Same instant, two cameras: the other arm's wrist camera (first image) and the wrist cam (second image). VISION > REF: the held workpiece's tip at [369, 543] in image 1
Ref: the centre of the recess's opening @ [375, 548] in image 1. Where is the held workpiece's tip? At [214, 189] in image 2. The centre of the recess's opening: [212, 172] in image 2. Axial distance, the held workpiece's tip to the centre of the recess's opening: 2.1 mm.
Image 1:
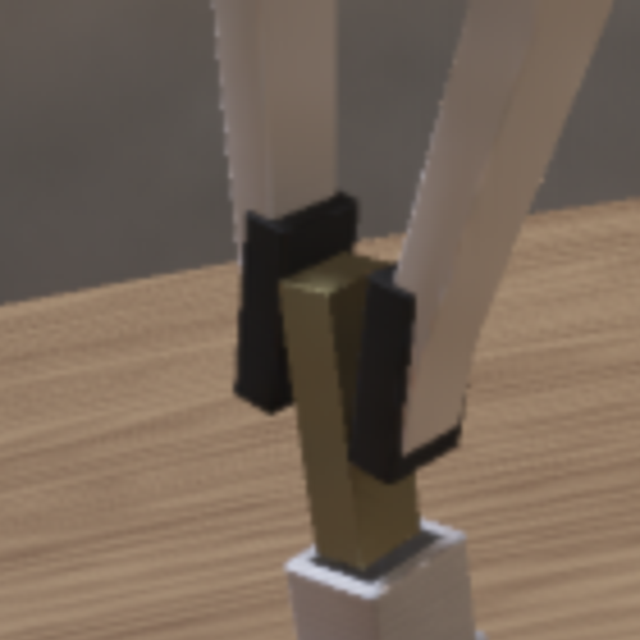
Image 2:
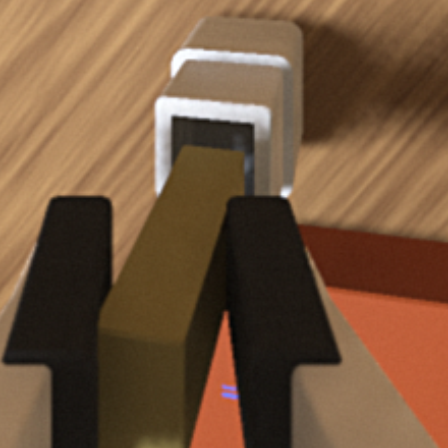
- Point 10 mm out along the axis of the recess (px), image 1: [368, 496]
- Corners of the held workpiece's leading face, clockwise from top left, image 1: [316, 554], [374, 517], [421, 532], [363, 571]
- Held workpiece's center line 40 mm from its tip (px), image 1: [341, 322]
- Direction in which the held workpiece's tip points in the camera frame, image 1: [0.03, 0.86, 0.52]
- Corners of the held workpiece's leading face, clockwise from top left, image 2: [184, 144], [245, 150], [245, 235], [184, 227]
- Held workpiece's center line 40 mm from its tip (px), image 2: [156, 347]
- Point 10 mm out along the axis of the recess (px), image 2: [201, 200]
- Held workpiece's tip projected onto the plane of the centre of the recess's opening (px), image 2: [216, 183]
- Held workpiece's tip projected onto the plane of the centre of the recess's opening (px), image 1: [370, 554]

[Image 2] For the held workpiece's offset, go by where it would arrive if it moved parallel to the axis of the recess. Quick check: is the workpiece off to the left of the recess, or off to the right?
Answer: It's off to the right.

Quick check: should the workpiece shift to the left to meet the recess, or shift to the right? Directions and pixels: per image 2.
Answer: It should shift to the left.

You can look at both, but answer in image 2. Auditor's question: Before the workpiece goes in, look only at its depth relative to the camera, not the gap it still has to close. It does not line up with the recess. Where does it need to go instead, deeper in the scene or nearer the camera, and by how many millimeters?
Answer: Nearer the camera, 2 mm

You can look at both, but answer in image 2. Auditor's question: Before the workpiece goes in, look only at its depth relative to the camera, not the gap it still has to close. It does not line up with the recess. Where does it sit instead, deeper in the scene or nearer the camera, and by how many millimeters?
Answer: Deeper in the scene, 2 mm

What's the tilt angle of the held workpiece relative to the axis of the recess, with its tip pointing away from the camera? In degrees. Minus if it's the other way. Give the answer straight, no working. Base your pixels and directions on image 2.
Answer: 0

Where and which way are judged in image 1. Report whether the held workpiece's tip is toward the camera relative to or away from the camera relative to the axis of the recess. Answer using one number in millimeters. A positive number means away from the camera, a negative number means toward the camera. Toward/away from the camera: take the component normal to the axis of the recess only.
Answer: -2

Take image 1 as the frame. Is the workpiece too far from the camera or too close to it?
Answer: Too close to the camera, by 2 mm.
